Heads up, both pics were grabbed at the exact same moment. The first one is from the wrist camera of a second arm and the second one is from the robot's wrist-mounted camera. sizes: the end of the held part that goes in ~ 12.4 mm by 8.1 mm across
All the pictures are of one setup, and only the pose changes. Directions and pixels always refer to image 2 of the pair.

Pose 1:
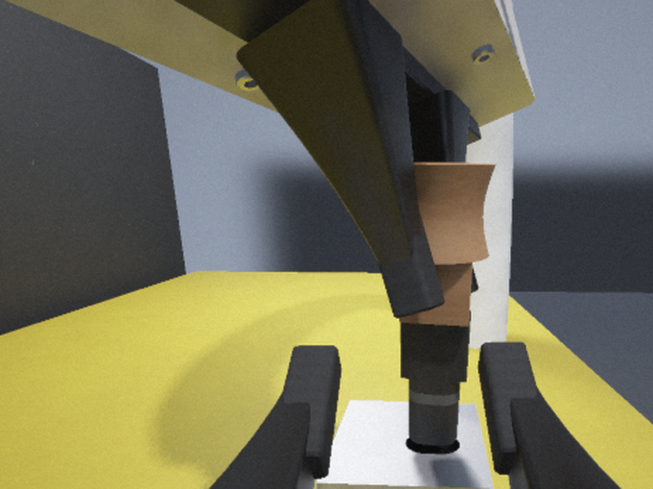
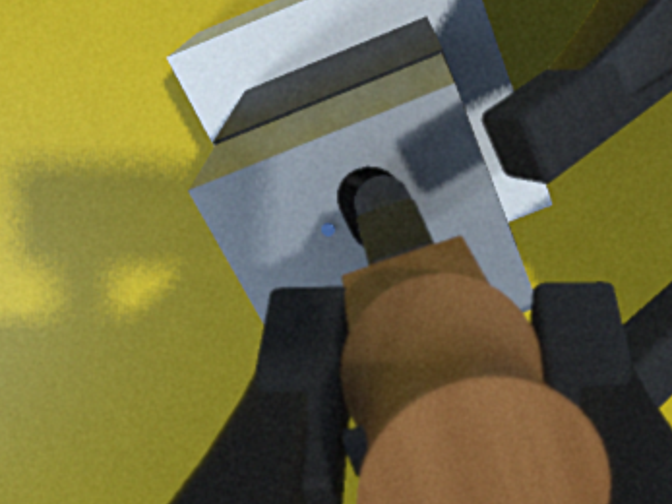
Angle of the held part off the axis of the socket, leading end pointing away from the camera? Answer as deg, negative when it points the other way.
2

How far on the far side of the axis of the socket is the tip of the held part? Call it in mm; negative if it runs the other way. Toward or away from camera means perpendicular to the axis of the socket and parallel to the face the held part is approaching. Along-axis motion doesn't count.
-1

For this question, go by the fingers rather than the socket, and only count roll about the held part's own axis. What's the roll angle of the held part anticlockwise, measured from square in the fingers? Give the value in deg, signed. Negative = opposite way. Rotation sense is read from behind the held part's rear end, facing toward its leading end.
15

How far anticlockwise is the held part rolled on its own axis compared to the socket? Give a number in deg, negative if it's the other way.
-5

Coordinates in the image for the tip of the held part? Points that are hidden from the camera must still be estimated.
(387, 214)

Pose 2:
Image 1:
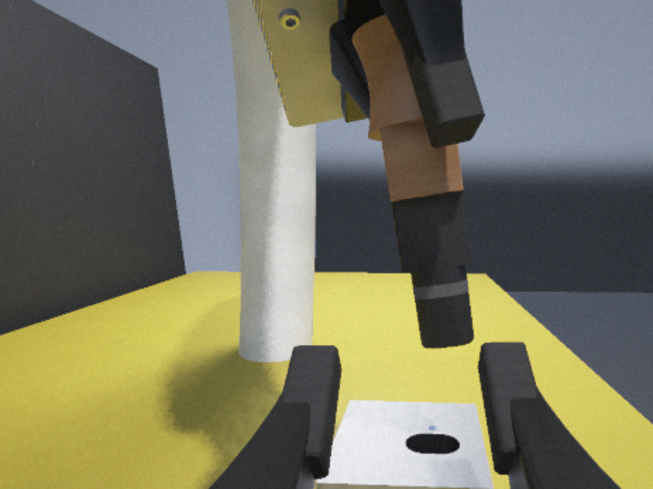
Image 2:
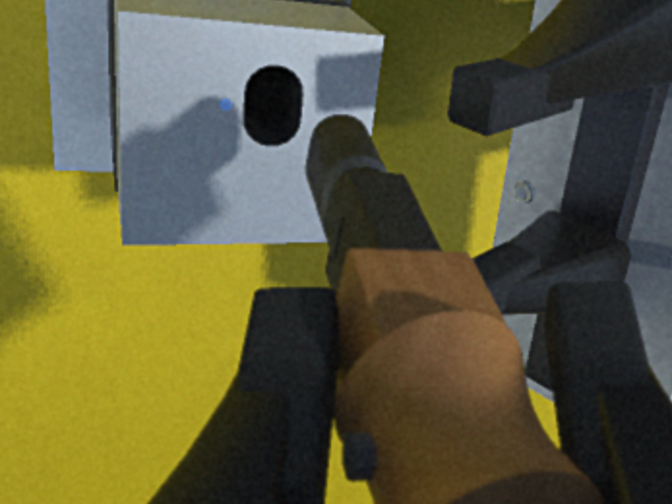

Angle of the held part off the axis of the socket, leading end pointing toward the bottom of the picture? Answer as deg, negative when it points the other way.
-9

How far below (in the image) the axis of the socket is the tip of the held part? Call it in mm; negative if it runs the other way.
-2

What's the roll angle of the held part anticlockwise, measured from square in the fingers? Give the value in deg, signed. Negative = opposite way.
-16

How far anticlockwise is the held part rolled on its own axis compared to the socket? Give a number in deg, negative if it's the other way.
-2

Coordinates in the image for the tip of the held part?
(335, 152)
